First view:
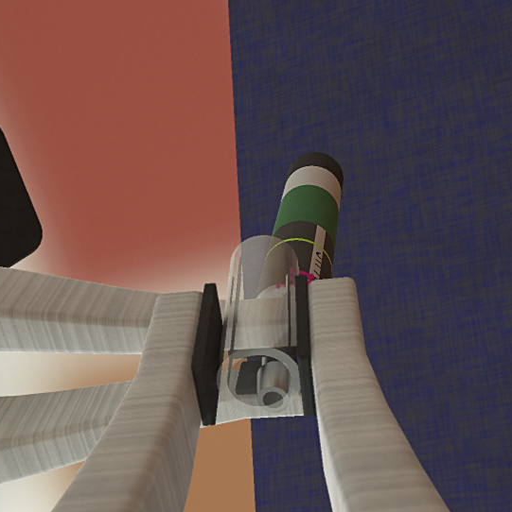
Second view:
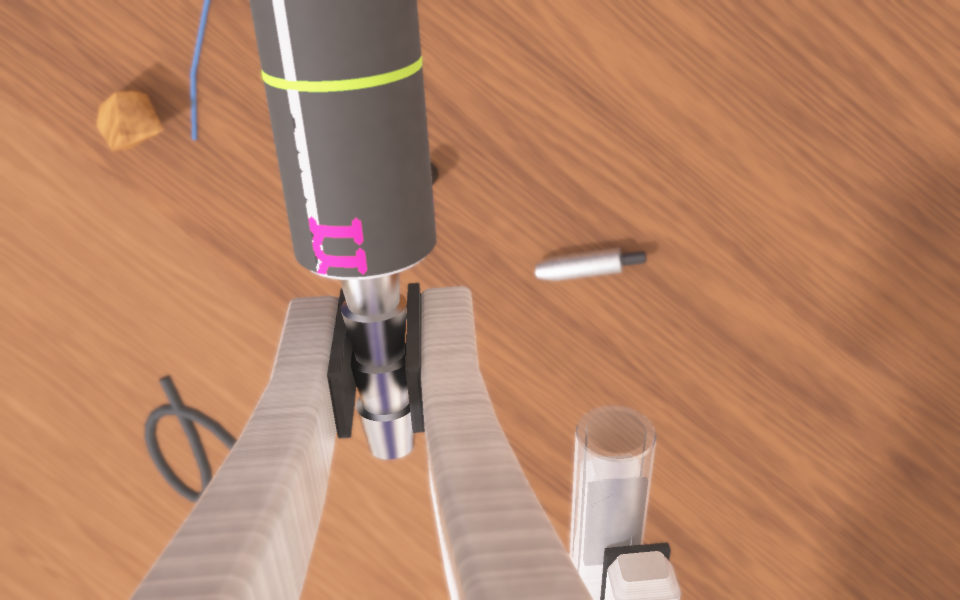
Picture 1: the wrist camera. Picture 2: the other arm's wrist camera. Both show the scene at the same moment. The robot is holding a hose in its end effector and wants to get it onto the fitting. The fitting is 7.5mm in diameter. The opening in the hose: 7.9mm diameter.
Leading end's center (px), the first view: [264, 264]
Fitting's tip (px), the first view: [272, 400]
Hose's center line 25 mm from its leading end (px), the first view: [260, 358]
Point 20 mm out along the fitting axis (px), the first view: [257, 481]
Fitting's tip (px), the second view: [391, 444]
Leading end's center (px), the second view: [616, 431]
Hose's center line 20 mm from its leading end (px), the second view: [607, 530]
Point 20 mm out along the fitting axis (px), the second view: [406, 558]
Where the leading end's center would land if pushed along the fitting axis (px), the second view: [616, 412]
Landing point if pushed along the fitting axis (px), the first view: [267, 254]
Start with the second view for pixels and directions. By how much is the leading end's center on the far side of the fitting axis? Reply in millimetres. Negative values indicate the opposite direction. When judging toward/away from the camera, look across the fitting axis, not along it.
4.7
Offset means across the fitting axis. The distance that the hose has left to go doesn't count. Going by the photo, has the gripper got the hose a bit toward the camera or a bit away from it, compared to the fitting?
A bit away from the camera, 4.7 mm.
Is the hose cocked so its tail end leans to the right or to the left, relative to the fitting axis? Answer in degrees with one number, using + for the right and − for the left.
-1
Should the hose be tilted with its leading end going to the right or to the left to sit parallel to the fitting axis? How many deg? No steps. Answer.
Left, 1 degree
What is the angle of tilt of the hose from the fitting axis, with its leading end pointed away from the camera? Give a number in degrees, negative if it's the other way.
-6
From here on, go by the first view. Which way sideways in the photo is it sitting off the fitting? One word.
left
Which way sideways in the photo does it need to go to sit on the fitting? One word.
right
